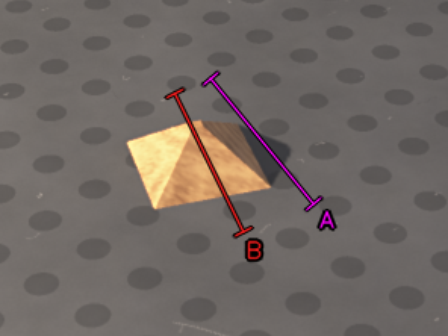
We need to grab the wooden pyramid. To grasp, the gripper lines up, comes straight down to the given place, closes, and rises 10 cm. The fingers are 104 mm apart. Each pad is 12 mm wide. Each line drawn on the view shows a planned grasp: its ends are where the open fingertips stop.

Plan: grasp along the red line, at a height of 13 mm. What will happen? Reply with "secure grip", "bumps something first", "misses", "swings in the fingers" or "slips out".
slips out
